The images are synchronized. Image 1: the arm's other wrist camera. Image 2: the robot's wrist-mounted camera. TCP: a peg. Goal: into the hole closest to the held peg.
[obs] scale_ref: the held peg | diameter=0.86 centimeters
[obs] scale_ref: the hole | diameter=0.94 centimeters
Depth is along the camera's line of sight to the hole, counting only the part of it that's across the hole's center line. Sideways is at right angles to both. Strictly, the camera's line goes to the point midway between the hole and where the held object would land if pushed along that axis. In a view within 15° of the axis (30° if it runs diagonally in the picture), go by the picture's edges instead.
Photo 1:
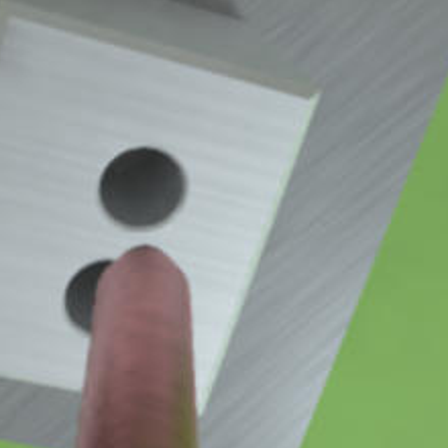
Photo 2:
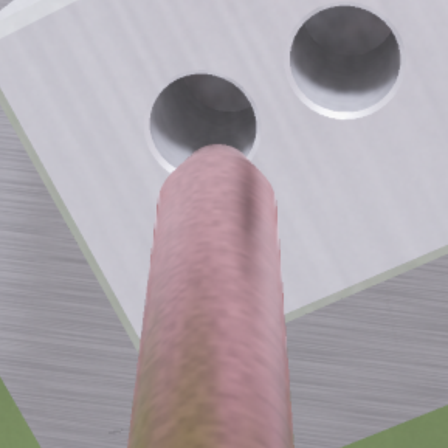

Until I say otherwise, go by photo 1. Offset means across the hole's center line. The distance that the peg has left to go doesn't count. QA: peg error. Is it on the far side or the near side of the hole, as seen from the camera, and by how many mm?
Far side, 2.2 mm

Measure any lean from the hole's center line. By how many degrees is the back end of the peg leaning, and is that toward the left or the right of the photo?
8°, toward the left.

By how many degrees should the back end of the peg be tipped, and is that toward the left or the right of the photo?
8°, toward the right.

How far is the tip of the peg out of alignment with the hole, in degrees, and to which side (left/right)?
8 degrees, right

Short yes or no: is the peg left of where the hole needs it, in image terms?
Yes

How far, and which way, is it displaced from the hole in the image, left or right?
2.3 mm left

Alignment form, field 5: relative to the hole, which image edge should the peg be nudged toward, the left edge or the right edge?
Right edge
